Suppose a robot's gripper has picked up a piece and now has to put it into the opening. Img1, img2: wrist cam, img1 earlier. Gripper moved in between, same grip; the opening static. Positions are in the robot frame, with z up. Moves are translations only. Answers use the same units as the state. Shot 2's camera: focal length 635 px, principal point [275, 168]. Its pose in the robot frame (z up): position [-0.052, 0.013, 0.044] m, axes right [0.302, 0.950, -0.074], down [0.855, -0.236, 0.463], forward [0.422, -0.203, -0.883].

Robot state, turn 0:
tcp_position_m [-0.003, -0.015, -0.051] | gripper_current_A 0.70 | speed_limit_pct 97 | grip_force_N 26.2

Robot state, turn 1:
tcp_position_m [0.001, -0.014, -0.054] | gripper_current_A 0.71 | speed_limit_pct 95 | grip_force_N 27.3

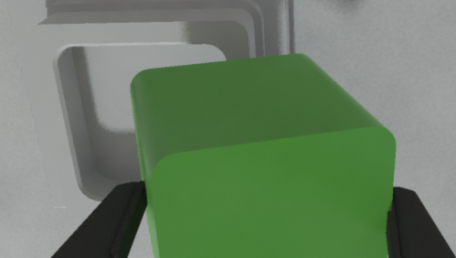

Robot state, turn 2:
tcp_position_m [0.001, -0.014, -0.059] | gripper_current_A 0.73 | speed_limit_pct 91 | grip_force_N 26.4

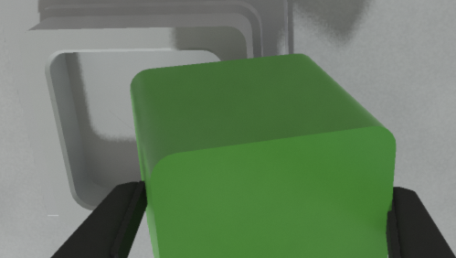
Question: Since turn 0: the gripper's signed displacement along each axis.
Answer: [0.004, 0.001, -0.008]
